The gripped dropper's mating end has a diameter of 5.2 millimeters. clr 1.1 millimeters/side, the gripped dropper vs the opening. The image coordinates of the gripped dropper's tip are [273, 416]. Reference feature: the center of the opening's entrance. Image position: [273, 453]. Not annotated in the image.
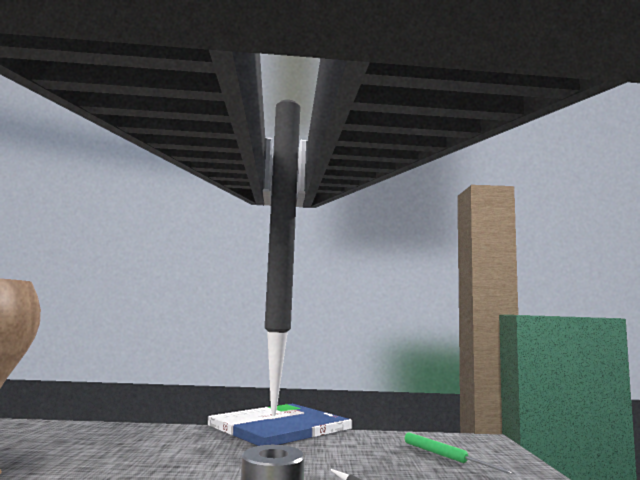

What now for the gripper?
It's lined up and straight, so guide it straight in.
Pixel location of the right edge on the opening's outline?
[288, 453]
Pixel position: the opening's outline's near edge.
[273, 458]
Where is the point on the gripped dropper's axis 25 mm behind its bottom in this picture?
[278, 315]
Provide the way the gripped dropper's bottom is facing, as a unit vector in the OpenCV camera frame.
[-0.03, 0.99, -0.15]
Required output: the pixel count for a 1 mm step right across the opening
4.0
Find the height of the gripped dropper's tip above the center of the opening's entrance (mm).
8.8
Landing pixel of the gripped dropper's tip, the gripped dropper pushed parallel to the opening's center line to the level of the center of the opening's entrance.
[271, 452]
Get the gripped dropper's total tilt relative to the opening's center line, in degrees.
0
